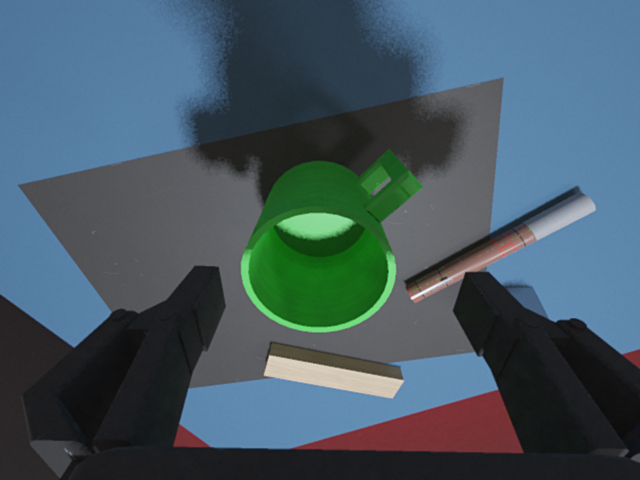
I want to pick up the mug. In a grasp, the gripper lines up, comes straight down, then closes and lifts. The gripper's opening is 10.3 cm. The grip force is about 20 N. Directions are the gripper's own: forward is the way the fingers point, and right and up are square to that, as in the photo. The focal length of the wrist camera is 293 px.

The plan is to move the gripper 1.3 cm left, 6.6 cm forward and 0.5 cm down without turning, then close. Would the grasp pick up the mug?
Yes.

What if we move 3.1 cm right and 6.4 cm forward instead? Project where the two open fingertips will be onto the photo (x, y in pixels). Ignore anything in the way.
[302, 223] and [466, 226]

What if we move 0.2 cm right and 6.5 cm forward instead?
[256, 221] and [419, 225]

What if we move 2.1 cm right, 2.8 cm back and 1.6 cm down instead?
[261, 369] and [531, 374]

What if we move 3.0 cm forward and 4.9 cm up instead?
[227, 156] and [458, 161]
